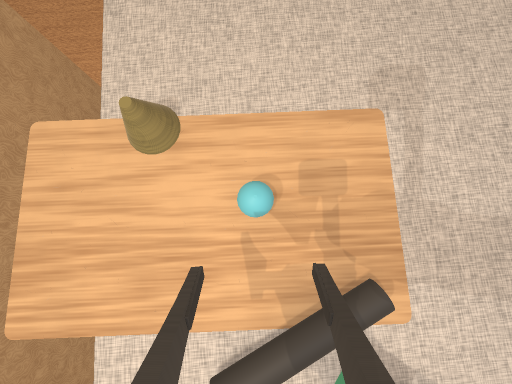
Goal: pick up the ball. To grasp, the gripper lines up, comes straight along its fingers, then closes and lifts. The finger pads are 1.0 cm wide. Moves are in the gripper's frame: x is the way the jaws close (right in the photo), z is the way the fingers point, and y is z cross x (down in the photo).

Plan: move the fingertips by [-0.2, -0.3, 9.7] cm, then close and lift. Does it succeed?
Yes.

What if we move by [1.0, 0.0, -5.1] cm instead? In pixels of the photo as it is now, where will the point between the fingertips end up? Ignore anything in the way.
[283, 360]

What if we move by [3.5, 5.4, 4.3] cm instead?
[296, 276]

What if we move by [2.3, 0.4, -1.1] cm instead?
[296, 287]

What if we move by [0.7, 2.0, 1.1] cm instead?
[268, 278]
